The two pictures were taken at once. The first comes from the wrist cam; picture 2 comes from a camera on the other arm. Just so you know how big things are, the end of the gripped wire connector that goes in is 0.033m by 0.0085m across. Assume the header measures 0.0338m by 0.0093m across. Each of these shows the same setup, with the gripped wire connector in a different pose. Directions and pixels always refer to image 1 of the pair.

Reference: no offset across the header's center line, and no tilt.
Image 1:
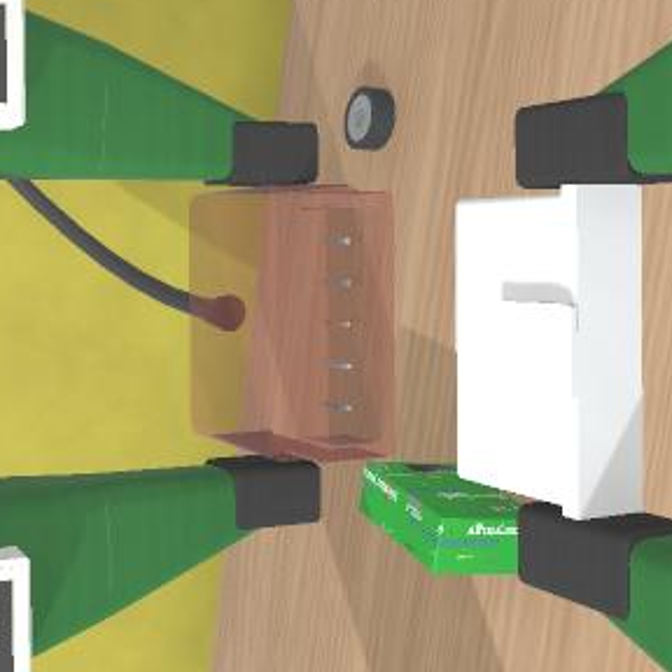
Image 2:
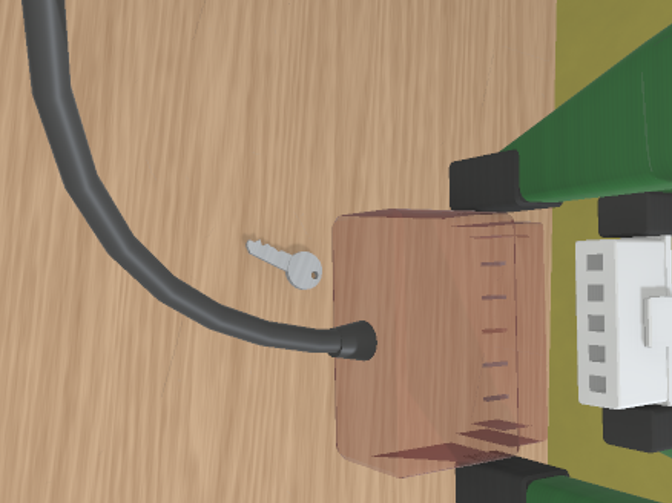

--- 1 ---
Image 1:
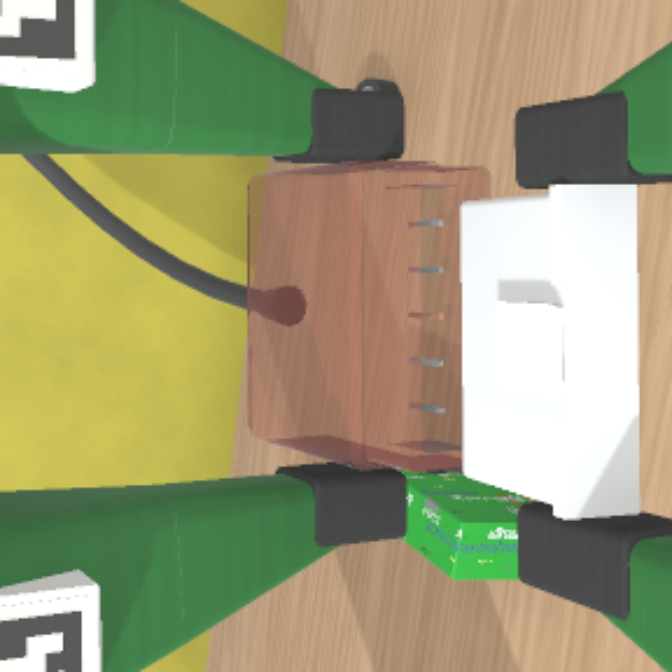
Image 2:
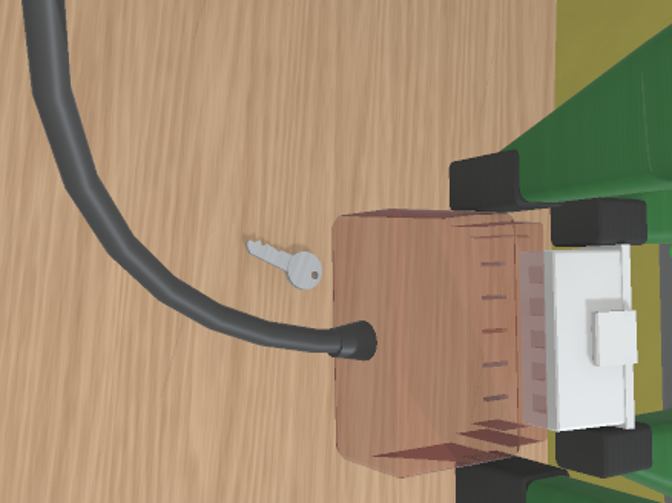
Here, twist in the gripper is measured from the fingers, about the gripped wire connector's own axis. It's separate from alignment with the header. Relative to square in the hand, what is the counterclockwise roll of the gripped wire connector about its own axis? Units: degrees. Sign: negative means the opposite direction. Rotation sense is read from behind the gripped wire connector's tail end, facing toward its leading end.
0
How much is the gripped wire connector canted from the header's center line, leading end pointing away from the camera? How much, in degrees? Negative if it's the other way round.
9

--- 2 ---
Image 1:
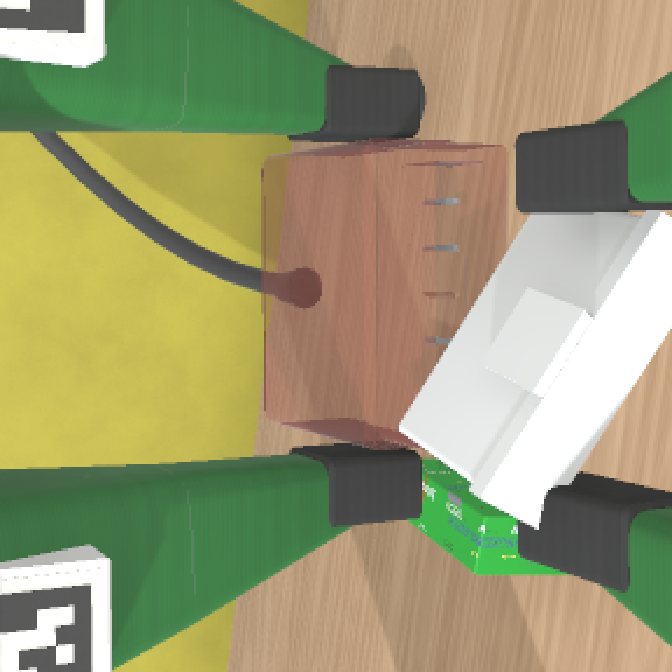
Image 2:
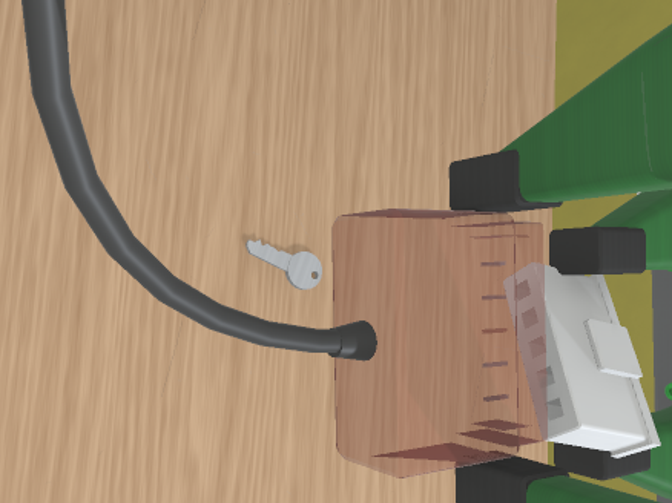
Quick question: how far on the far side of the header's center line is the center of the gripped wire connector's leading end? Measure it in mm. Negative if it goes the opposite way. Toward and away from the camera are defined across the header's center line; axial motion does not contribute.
-0.7
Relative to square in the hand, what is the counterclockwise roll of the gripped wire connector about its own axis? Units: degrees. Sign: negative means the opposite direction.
-28
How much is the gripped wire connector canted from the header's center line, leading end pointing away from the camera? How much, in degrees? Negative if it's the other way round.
7
